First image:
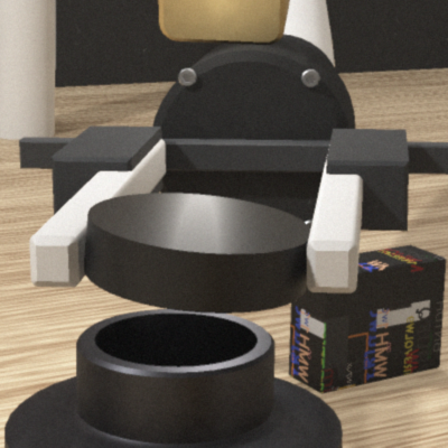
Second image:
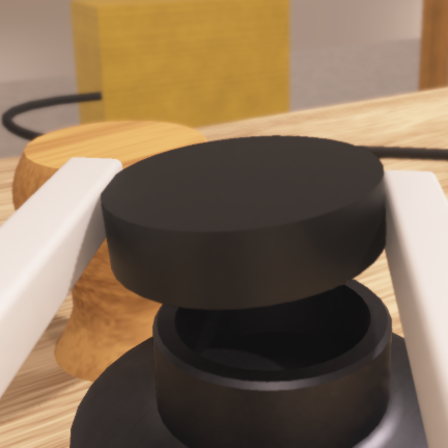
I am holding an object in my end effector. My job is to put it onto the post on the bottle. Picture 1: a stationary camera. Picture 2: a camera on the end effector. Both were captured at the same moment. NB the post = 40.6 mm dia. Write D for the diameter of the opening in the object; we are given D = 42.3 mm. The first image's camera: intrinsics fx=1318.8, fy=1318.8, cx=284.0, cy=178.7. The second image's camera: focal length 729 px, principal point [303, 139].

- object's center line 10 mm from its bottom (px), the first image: [200, 229]

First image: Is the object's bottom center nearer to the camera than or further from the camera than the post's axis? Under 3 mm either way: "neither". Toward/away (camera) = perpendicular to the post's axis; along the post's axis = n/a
neither

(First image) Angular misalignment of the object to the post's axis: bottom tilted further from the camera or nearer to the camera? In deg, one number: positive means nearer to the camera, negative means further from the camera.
-1

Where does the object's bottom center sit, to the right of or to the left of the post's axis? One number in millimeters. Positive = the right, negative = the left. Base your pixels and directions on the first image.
3.7

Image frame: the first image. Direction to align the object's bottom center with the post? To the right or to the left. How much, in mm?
left, 3.7 mm
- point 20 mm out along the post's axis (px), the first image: [177, 244]
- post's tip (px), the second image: [273, 313]
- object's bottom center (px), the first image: [195, 276]
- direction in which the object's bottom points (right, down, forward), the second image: [0.07, 0.96, 0.28]
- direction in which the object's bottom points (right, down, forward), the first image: [-0.11, 0.97, 0.22]
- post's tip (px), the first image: [176, 338]
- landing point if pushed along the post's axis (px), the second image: [251, 313]
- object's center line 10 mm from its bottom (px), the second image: [244, 185]
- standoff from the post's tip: 13.3 mm

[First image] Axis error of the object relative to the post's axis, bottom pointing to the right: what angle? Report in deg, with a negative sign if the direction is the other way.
-4

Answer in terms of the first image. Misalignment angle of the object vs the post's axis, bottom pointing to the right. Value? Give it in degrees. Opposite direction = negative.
-4
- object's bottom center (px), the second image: [250, 241]
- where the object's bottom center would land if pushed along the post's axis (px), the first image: [194, 339]
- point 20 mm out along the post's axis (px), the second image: [272, 203]

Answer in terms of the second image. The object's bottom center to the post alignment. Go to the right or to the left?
right

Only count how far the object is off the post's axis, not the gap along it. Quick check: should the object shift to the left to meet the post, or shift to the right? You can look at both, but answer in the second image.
It should shift to the right.
